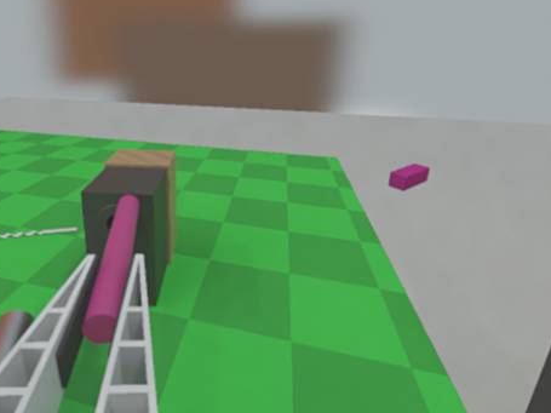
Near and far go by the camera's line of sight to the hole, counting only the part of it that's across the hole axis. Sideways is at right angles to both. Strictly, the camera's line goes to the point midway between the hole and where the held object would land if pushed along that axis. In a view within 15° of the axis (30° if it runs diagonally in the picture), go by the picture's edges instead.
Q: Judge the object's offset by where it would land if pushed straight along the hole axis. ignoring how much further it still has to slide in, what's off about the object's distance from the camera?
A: it's too close

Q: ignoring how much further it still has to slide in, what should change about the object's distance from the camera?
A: make it farther

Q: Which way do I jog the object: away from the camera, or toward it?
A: away

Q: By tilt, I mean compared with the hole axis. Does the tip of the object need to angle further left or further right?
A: Further right

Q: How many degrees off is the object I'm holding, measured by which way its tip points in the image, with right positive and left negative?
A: -9°
